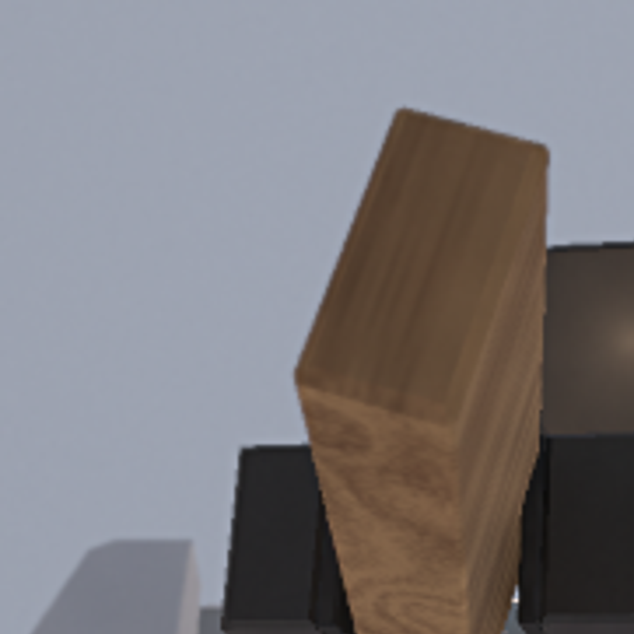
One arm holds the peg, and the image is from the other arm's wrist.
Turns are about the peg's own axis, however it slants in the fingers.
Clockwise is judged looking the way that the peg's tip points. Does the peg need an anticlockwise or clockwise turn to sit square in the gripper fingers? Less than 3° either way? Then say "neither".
Clockwise

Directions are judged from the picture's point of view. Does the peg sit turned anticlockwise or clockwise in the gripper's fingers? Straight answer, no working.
Clockwise
